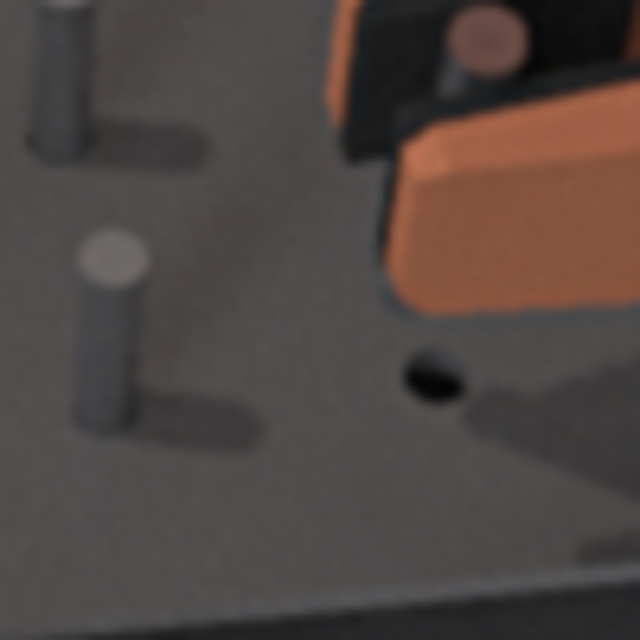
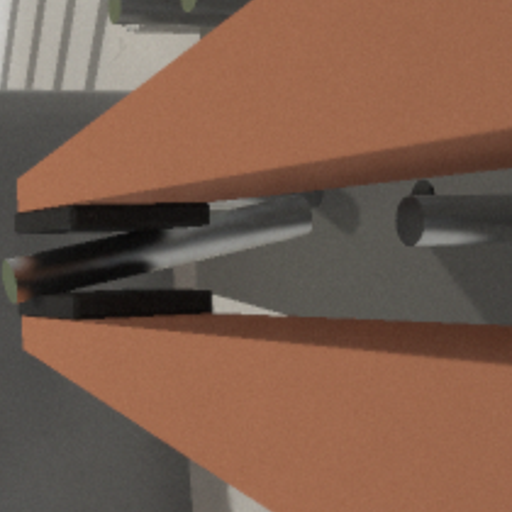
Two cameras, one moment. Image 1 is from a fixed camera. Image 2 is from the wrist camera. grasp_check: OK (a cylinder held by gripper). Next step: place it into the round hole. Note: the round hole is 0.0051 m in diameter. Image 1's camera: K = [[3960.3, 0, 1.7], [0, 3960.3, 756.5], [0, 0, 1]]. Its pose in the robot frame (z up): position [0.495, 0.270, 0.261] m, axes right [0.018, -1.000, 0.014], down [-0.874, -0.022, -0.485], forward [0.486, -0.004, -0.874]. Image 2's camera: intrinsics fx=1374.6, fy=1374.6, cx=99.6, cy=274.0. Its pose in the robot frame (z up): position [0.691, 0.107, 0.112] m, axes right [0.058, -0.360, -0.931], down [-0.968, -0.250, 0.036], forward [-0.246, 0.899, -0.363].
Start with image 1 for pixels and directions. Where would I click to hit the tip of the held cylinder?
[411, 287]
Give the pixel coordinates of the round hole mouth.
[436, 376]
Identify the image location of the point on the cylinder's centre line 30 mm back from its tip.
[474, 83]
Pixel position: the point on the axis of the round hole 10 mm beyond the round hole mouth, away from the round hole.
[451, 297]
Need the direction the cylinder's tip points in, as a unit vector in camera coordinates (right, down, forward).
[-0.04, 0.32, 0.95]
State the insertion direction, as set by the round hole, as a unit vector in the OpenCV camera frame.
[-0.01, 0.49, 0.87]
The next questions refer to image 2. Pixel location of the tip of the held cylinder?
[301, 214]
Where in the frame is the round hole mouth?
[423, 201]
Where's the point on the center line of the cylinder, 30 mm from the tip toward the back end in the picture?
[58, 270]
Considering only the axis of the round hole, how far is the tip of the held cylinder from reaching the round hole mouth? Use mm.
13.9 mm
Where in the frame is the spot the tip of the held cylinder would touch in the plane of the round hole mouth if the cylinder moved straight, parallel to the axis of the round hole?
[404, 212]
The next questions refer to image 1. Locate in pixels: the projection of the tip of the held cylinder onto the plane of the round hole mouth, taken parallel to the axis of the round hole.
[391, 398]
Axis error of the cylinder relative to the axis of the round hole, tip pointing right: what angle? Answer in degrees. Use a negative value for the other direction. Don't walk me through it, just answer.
-3
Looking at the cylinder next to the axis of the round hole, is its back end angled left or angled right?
Right
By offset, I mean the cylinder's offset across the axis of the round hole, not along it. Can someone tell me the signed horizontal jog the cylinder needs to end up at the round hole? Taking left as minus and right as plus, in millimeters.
+3.0 mm
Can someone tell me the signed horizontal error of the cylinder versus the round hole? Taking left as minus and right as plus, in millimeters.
-3.0 mm
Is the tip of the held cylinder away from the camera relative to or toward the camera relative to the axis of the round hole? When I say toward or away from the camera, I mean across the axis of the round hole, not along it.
Toward
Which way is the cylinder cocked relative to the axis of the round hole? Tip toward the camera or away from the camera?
Away
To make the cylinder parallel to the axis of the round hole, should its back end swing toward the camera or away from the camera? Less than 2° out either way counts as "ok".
Away
